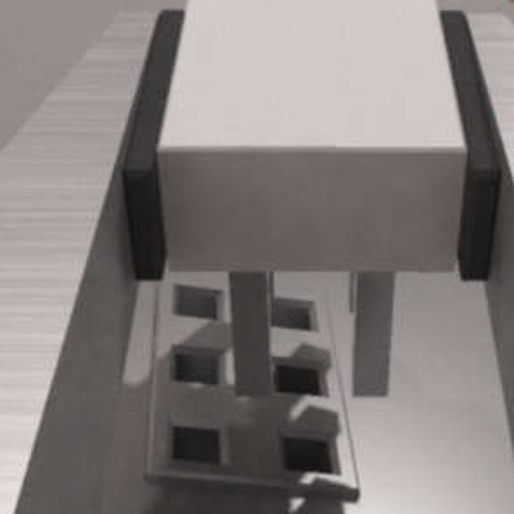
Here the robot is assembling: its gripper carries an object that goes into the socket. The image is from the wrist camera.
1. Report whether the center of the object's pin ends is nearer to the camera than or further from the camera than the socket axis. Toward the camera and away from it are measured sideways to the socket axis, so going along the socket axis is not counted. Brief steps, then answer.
Bottom at (311, 301), socket at (249, 370)
Gap along the axis ≈ 10.4 mm
Pushed straight in, it lands at (292, 373)
Its miss has a component of 8.1 px further from the camera
Scale that way ≈ 5.48 px/mm
Offset = 8.1 / 5.48 = 1.5 mm
Final answer: further
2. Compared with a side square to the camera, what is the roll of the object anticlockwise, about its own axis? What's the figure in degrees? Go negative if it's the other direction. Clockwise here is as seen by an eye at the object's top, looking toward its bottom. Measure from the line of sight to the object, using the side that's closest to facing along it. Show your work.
Across its bottom, its midline runs from (242, 301) to (380, 301)
Square to the camera, that would run from (242, 301) to (380, 301)
So it's rolled about 0°
Final answer: 0
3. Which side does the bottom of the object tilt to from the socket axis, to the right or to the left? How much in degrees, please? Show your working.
Bottom at (311, 301)
30 mm back along its center line: (312, 78)
If it were straight, that would be at (374, 61)
The difference has a component of 56.5 px to the left
At about 10.04 px/mm, that's 56.5 / 10.04 = 5.6 mm
Its top leans asin(5.6 / 30) = 11° that way, so its bottom points to the right
Final answer: 11° right
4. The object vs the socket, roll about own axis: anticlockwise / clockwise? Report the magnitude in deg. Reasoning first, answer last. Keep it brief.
Across its bottom, its midline runs from (242, 301) to (380, 301)
Matched to the socket, that would run from (242, 305) to (380, 297)
So it's rolled about 4° clockwise
Final answer: 4° clockwise
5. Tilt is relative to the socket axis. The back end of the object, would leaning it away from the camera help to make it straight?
Yes
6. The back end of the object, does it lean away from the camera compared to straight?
No
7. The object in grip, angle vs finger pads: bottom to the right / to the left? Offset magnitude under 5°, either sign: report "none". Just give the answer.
none
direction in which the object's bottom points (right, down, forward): [0.00, 0.83, 0.56]
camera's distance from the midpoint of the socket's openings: 12.7 cm
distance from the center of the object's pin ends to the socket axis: 5.2 mm
